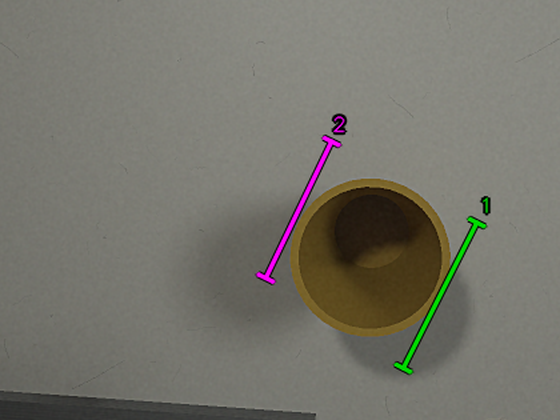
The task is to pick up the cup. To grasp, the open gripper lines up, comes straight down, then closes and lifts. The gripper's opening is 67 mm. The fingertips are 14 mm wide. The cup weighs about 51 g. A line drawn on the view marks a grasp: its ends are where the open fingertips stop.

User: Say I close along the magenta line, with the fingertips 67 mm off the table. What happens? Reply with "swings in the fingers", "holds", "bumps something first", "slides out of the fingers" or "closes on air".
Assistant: slides out of the fingers
